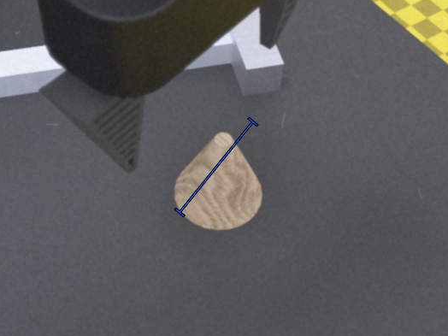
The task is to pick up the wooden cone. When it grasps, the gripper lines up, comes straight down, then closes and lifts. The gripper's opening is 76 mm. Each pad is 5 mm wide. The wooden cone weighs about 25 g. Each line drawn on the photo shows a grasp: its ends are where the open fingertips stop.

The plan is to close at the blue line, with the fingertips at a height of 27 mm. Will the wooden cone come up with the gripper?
Yes
